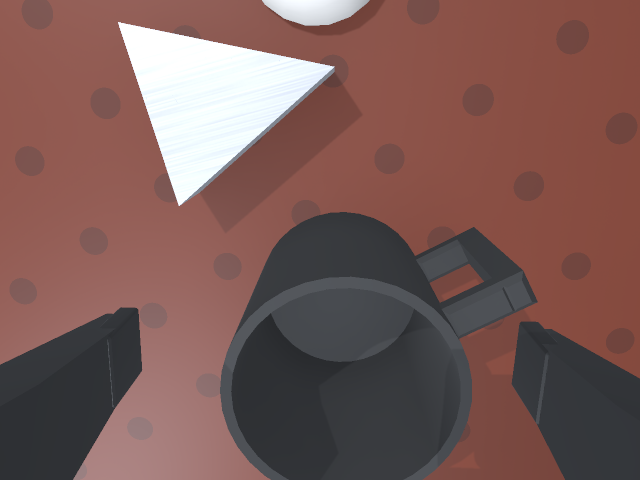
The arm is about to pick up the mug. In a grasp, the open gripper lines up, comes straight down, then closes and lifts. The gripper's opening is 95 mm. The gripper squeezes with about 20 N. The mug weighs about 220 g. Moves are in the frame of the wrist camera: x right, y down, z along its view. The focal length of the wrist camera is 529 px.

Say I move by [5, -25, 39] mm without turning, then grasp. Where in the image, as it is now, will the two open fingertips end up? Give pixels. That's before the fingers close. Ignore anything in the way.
[196, 242] and [485, 252]

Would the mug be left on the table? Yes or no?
Yes

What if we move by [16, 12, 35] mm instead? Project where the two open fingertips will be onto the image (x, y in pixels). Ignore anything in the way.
[226, 355] and [524, 366]

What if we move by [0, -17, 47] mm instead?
[187, 266] and [463, 275]

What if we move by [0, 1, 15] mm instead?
[159, 333] and [494, 345]

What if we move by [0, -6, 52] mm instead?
[190, 294] and [460, 304]

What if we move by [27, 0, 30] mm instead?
[259, 321] and [566, 332]

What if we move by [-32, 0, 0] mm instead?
[14, 339] and [386, 353]
